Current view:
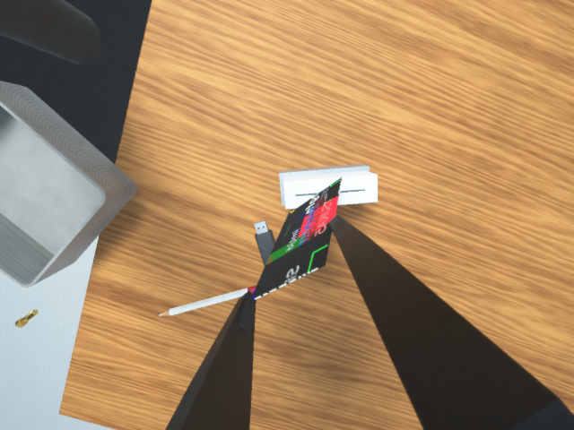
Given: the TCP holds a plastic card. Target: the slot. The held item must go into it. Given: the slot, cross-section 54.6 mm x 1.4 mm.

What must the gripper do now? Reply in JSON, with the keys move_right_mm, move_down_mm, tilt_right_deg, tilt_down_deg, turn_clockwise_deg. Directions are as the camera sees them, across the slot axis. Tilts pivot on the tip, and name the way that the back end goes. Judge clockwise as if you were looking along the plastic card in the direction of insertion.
{"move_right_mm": 14.4, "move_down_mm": -1.2, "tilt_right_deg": 15, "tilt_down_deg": -21, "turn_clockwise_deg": 38}
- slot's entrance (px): (330, 193)
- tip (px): (313, 197)
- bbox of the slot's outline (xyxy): [296, 189, 364, 196]
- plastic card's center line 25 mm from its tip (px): (306, 216)
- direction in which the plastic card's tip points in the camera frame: [0.25, -0.56, 0.79]
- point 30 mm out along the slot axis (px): (337, 200)

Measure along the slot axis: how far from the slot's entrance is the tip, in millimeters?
Can't tell exactly from nearly end-on: about 1 to 24 mm. A side view would settle it.
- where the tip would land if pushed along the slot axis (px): (311, 194)
